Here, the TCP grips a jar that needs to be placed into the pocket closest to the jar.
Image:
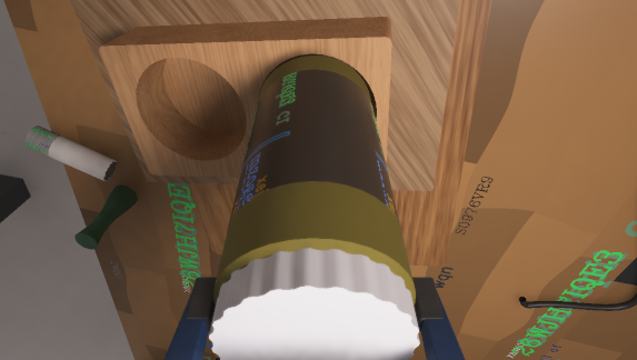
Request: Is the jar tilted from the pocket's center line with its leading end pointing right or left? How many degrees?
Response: 9° left
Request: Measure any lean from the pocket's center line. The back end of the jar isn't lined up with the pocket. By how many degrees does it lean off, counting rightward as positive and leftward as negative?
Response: +9°
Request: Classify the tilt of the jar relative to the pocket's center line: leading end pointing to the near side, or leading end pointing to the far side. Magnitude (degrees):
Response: 0°
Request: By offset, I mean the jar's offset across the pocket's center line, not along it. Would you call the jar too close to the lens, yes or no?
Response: Yes
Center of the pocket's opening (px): (316, 113)
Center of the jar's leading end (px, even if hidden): (314, 108)
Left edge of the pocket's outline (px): (259, 94)
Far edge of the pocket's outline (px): (301, 160)
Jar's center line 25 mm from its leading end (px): (314, 132)
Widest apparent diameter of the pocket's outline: 120 px
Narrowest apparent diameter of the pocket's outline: 107 px
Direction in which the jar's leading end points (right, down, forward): [0.00, -0.65, 0.76]
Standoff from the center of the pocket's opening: 7.1 mm
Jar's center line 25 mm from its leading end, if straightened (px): (307, 130)
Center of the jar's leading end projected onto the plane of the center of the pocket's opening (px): (316, 103)
